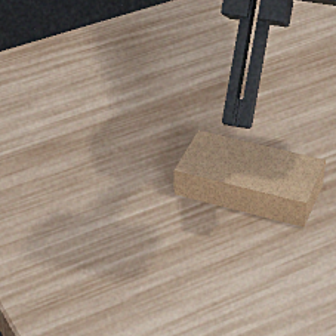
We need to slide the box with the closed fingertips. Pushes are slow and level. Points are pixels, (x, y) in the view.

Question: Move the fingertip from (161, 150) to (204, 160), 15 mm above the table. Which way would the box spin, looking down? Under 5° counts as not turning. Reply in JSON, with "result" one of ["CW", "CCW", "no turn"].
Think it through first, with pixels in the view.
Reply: In the view, it goes mostly right.
The center of mass is at (249, 177). Projected to the push's height, it's at (249, 171).
The push's line passes through the center of mass.
Pushing right, through the center of mass, slides it with almost no turn.
Answer: {"result": "no turn"}
